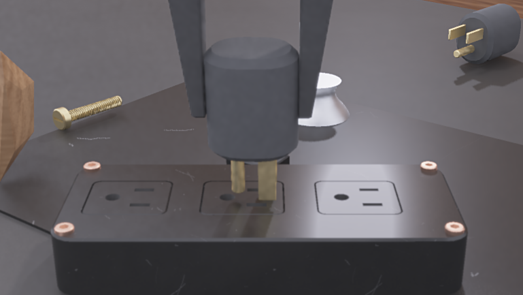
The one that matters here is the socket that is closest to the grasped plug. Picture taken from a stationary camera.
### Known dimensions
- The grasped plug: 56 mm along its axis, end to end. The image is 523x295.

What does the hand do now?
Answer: Swing the grasped plug's top 4° to the far side, pivoting on its tip. Roll it 2° counterclockwise, as seen from its top. Shift the grasped plug 4.2 mm left and 0.9 mm to the far side. Then guide it straight in.
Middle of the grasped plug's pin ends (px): (254, 190)
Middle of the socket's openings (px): (242, 197)
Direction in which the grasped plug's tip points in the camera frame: [0.01, 0.87, 0.49]
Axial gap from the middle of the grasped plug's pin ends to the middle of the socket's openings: 3.0 mm
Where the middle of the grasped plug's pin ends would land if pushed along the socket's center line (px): (254, 198)
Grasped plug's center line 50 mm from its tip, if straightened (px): (253, 61)
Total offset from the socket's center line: 4.3 mm
